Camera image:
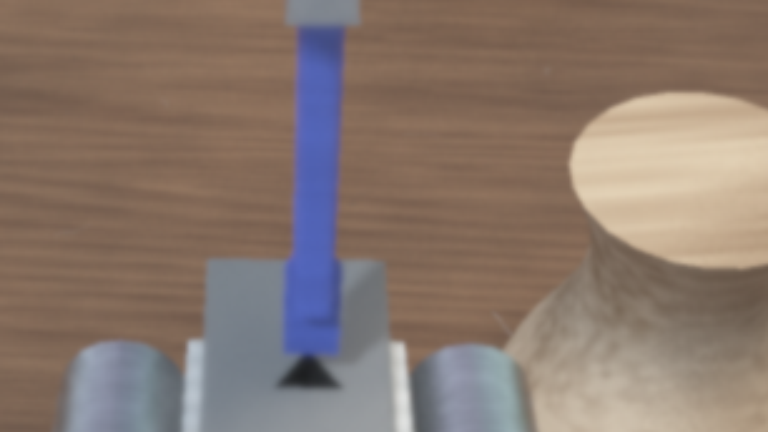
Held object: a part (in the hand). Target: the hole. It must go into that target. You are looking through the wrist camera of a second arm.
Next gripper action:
It's lined up and straight, so guide it straight in.
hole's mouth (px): (308, 374)
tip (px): (310, 344)
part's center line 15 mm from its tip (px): (316, 164)
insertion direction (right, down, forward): [-0.02, 0.65, 0.76]
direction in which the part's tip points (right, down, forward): [-0.02, 0.66, 0.75]
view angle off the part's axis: 50.1 degrees
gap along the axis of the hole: 3 mm
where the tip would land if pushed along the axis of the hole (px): (309, 373)
